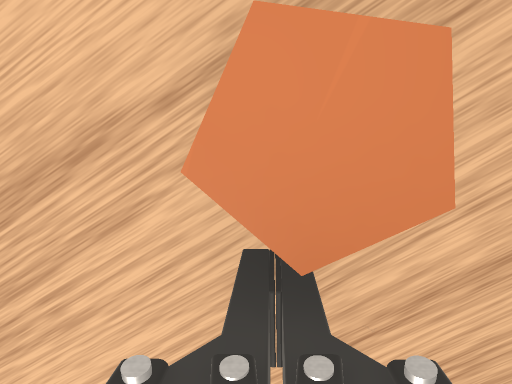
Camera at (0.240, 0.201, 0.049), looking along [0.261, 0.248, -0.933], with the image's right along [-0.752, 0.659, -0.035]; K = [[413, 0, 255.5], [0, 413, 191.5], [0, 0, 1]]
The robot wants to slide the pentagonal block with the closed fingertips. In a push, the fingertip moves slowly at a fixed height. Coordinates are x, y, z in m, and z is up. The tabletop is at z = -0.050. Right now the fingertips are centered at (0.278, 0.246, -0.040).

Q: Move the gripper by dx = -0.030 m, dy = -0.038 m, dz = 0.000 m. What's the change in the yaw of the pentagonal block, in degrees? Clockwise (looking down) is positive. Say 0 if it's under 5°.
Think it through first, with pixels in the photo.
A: The push goes from (275, 283) to (268, 90).
In the photo, it goes mostly up.
The center of mass is at (314, 121). Projected to the push's height, it's at (310, 113).
The push's line passes left of the center of mass.
Pushing up, left of the center of mass, turns it clockwise.
Answer: 28
